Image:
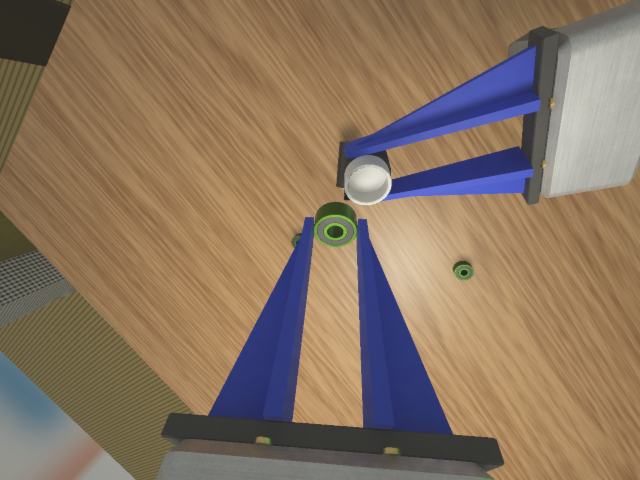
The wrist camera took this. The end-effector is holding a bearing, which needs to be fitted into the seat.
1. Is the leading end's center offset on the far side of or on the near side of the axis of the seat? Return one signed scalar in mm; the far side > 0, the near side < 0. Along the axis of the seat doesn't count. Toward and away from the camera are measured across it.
7.5
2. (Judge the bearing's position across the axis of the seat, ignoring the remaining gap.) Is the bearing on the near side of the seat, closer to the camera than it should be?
No
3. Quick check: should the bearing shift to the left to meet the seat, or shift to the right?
It should shift to the right.
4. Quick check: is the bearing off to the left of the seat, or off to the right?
It's off to the left.
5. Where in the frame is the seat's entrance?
(367, 186)
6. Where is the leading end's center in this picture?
(335, 218)
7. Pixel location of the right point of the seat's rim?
(388, 185)
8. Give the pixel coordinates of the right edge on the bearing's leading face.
(356, 218)
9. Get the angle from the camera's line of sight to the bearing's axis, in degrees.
38 deg
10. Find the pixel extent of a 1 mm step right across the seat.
1.6
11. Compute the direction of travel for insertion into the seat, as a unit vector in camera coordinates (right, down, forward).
[0.07, -0.67, 0.73]
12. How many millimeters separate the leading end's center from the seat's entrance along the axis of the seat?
23.2 mm
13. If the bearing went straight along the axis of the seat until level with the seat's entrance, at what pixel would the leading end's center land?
(336, 197)
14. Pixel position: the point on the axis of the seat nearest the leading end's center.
(370, 207)
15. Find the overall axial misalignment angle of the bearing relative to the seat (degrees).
0 deg
